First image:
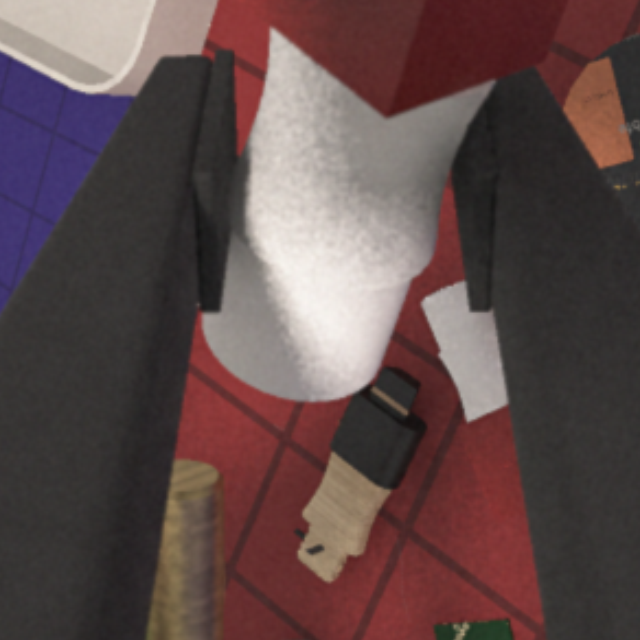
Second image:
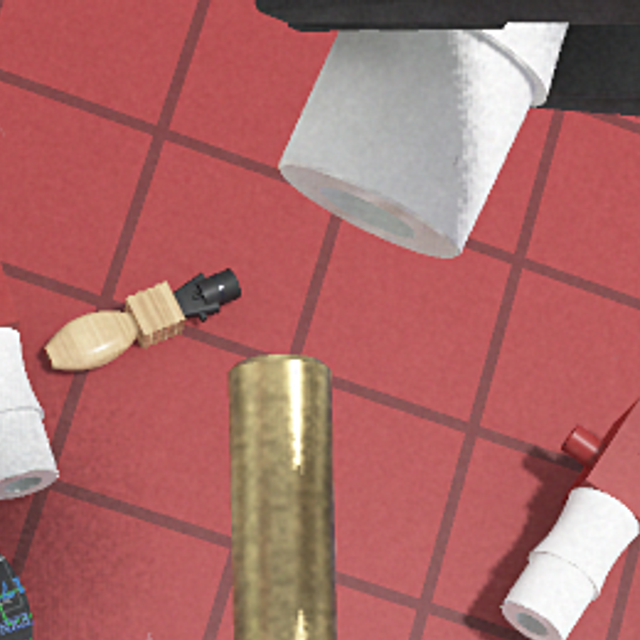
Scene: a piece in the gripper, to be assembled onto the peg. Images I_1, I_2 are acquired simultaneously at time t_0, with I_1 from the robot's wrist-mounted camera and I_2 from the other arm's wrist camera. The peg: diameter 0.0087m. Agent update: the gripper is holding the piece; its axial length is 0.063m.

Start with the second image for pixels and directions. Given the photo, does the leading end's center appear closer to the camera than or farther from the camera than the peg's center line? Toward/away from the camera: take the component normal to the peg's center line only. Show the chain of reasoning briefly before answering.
The second image: leading end at (368, 212), peg at (279, 365)
The first image: leading end at (292, 334), peg at (180, 475)
Let g be the gap along the axis, d the offset away from the second image's camera, and s the offset to the right in the second image
s ≈ 7.9 mm
In the second image it looks 12.9 mm out along the axis: 0.97 g - 0.23 d + 0.01 s = 12.9
In the first image it looks 10.7 mm across the axis (right is positive): 0.8 d + 0.6 s = 10.7
Solving: g = 15.0 mm, d = 7.4 mm
So: Farther
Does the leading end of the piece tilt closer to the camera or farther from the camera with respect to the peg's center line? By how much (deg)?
7° farther
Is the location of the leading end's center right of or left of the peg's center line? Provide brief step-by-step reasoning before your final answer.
Leading end at (368, 212), peg at (279, 365)
Gap along the axis ≈ 15.0 mm
Pushed straight on, it lands at (371, 382)
Its miss has a component of 91.7 px right
Scale that way ≈ 11.63 px/mm
Offset = 91.7 / 11.63 = 7.9 mm
So: Right
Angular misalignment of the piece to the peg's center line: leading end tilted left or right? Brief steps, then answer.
Leading end at (368, 212)
10 mm back along its center line: (417, 105)
If it were straight, that would be at (365, 99)
The difference has a component of 51.2 px right
At about 11.4 px/mm, that's 51.2 / 11.4 = 4.5 mm
Its tail end leans asin(4.5 / 10) = 27° that way, so its leading end points left
So: Left
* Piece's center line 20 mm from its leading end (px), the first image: (343, 173)
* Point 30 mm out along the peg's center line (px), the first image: (181, 178)
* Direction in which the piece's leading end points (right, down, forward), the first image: [-0.24, 0.80, 0.55]
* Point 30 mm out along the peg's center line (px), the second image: (271, 7)
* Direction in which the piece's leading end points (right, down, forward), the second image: [-0.43, 0.90, 0.13]
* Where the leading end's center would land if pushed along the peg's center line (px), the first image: (290, 480)
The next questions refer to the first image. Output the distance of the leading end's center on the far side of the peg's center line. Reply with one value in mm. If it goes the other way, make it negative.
-1.4
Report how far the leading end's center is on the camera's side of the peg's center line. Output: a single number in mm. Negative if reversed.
1.4
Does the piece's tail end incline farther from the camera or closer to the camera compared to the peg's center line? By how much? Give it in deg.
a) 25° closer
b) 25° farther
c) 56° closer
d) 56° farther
a
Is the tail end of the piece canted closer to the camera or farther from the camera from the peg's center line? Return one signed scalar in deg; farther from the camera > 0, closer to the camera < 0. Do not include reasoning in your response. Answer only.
-25
